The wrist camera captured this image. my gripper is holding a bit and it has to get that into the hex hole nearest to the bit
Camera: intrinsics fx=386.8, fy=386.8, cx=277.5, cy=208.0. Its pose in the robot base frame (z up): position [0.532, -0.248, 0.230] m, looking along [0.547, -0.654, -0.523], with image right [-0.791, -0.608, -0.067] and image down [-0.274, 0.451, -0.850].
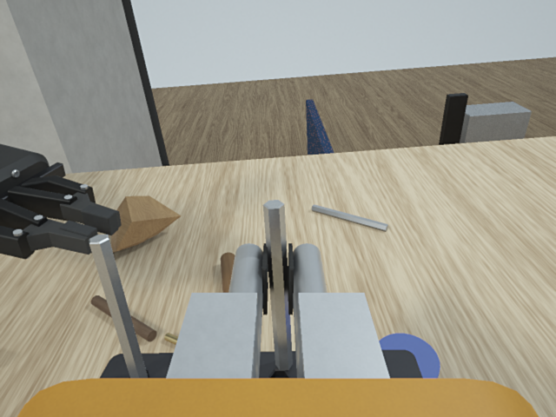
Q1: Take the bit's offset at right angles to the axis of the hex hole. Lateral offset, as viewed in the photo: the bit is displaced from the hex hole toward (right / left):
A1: Right
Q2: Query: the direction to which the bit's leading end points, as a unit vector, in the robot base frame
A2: [-0.05, 0.08, -1.00]
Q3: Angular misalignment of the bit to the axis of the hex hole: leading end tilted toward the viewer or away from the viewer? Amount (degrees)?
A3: 1.4° away
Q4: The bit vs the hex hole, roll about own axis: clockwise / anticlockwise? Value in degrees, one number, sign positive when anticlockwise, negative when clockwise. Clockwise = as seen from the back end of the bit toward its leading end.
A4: +2.4
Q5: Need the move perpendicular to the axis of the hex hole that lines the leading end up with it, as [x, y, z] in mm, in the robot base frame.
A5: [-2.0, 6.3, 0.8]
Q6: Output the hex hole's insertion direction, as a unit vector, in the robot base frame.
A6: [-0.07, 0.10, -0.99]
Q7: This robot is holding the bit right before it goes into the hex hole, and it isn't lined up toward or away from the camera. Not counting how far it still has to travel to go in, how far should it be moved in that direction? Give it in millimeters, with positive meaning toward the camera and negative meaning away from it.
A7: +6.1 mm
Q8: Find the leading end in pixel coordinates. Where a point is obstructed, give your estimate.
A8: [284, 364]
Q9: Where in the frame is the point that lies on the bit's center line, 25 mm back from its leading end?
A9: [281, 324]
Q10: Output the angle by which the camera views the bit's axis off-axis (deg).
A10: 41.9
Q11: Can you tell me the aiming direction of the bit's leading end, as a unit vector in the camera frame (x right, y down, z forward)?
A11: [0.05, 0.90, 0.44]
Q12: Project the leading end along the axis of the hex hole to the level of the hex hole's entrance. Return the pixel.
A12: [284, 365]
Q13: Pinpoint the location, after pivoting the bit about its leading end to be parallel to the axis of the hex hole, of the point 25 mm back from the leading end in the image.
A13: [281, 323]
